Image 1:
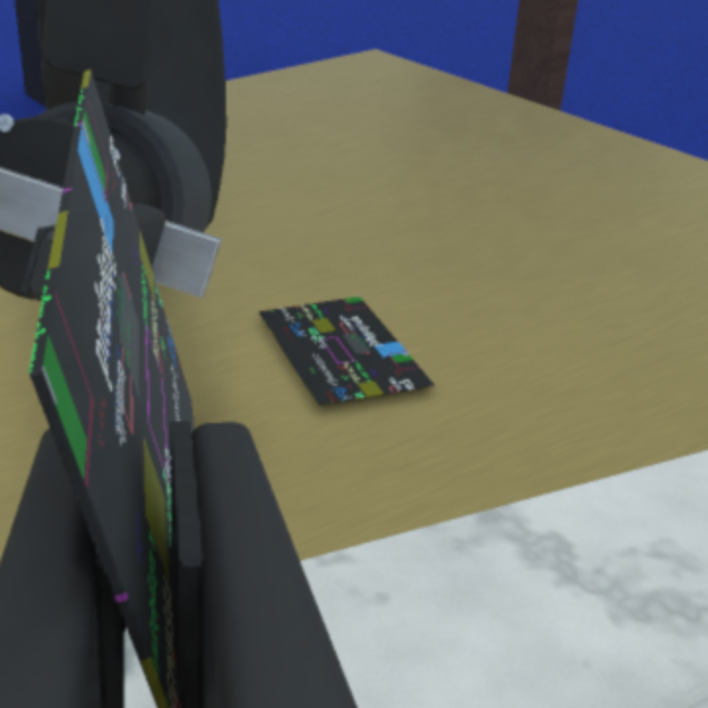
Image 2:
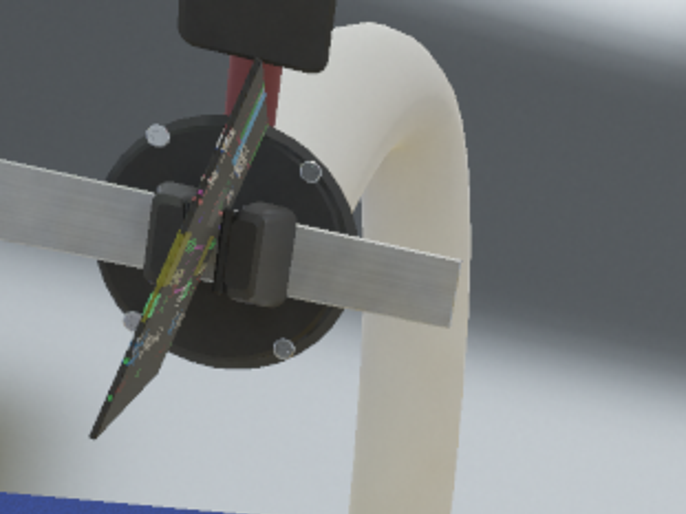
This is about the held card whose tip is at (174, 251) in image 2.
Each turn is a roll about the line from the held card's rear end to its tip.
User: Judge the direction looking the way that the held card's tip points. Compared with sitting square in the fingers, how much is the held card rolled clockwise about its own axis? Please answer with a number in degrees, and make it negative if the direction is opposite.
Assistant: -15
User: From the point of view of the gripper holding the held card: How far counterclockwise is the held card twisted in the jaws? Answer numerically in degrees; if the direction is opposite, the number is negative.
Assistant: 15
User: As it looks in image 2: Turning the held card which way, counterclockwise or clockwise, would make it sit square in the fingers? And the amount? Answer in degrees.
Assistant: Counterclockwise, 15°
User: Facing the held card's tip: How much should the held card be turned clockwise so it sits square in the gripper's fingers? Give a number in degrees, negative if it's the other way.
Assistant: -15
